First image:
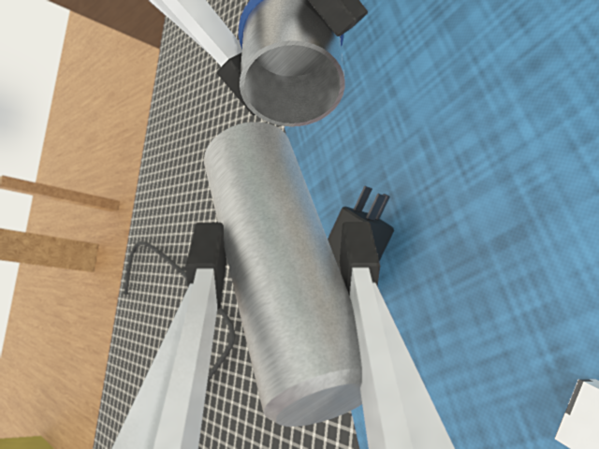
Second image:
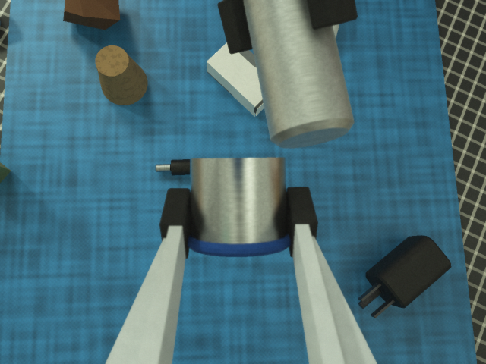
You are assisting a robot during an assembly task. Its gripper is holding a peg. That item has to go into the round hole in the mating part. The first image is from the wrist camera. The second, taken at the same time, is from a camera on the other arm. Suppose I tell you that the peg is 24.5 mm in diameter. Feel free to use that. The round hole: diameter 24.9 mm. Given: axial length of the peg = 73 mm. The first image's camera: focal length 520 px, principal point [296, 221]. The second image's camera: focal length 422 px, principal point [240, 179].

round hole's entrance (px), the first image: [292, 87]
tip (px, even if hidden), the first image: [246, 151]
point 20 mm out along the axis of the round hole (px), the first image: [293, 140]
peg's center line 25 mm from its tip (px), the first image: [267, 219]
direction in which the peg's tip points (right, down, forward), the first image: [-0.27, -0.77, 0.58]
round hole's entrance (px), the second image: [238, 157]
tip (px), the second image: [313, 138]
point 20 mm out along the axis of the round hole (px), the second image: [237, 87]
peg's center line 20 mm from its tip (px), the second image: [299, 74]
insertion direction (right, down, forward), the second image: [0.01, 1.00, 0.05]
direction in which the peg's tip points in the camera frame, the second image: [0.18, 0.97, -0.14]
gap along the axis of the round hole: 5.3 mm
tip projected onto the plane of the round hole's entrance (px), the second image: [313, 157]
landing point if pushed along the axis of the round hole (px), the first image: [247, 137]

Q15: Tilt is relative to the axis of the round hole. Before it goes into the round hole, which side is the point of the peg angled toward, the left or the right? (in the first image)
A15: It's angled toward the left.

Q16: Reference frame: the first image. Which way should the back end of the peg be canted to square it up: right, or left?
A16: It should be canted left.

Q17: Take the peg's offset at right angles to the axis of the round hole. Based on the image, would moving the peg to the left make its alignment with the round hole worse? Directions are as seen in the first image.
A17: Yes

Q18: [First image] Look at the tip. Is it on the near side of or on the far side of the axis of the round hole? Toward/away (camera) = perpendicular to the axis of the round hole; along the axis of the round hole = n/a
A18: far side
